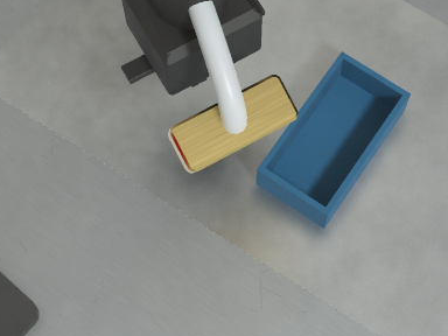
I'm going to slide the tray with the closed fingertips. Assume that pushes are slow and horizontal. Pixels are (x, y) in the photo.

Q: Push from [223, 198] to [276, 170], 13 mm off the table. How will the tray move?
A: It slides along with almost no turn.

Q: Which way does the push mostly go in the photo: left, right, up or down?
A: right
